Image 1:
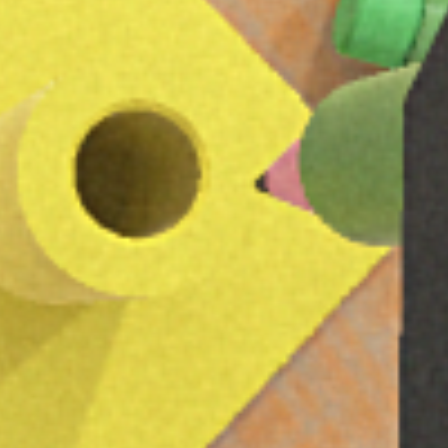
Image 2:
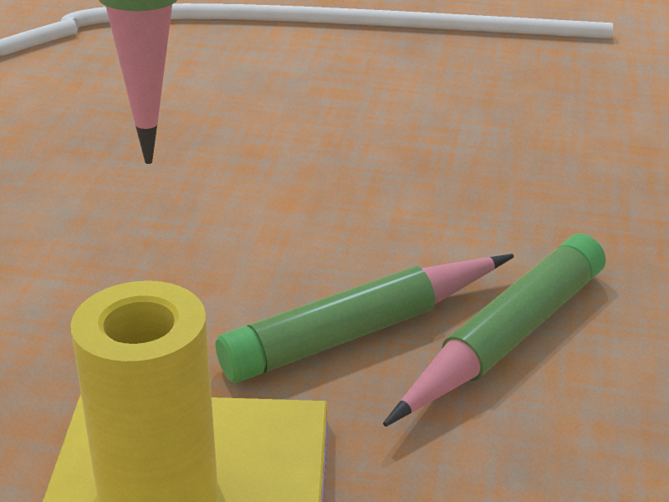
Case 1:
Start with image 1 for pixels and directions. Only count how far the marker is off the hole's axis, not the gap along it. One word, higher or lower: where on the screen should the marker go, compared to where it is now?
higher
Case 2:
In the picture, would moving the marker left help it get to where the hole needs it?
Yes
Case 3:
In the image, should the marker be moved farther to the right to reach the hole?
No
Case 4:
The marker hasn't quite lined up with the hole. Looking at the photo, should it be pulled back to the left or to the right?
It should be pulled back to the left.
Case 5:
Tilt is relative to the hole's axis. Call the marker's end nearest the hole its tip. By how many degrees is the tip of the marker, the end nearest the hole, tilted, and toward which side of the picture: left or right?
2° to the left
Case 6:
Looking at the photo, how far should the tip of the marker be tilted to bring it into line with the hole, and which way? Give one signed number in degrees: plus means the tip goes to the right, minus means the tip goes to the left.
2°
